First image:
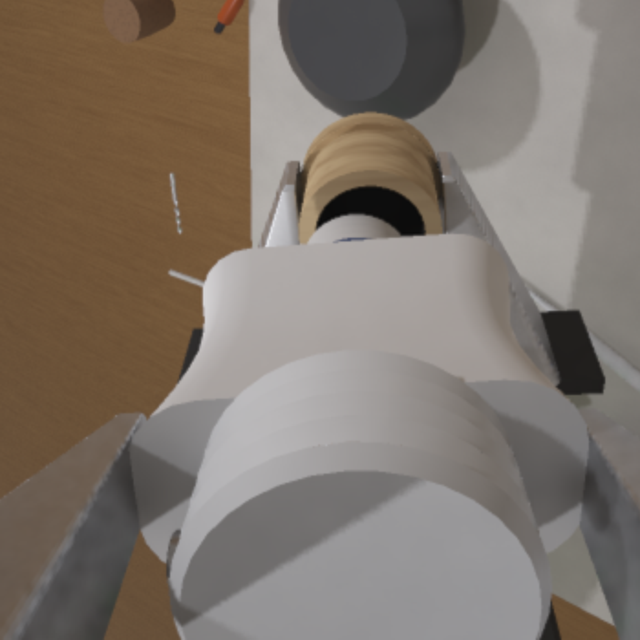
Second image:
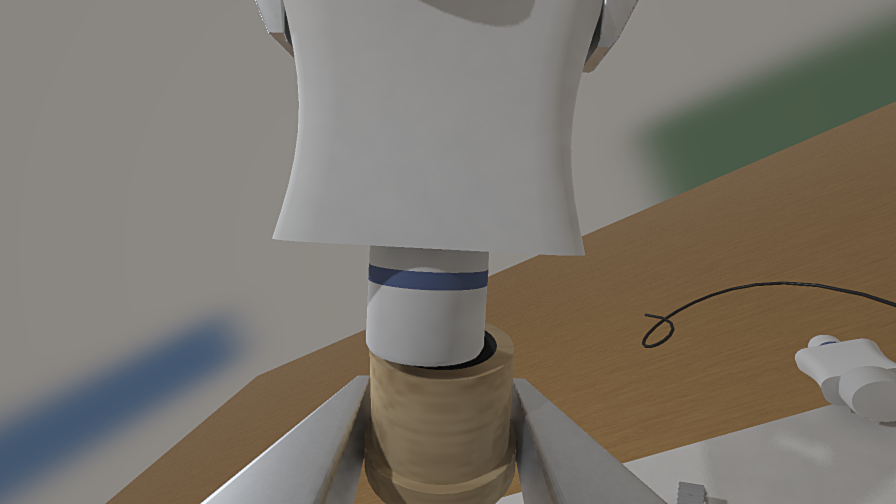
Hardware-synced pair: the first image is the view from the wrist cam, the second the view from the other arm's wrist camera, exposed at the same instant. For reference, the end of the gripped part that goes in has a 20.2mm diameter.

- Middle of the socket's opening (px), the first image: (370, 234)
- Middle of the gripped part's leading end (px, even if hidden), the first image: (356, 262)
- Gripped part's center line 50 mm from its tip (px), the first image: (358, 454)
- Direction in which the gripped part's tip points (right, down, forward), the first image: [0.00, -0.30, 0.95]
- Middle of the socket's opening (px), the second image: (441, 341)
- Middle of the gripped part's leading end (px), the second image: (424, 345)
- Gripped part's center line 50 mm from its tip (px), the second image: (440, 50)
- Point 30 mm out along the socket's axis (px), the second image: (444, 178)
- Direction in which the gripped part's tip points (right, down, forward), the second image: [-0.05, 1.00, 0.04]
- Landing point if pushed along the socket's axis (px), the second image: (424, 354)
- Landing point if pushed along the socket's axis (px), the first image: (356, 258)
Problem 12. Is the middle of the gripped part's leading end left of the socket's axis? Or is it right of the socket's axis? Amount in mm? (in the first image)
Left, 2.5 mm
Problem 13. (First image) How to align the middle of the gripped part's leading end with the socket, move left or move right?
Right
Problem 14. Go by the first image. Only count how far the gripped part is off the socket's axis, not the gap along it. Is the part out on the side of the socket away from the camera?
Yes
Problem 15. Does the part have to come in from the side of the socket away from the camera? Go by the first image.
Yes
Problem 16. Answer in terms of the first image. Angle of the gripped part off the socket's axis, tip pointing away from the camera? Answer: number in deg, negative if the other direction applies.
+9
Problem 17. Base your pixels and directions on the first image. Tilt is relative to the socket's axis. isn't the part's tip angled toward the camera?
no
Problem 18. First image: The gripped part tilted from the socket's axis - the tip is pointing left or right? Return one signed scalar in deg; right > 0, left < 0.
-1
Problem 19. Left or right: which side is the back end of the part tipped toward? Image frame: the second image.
Right
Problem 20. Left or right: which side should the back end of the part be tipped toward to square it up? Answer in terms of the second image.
Left
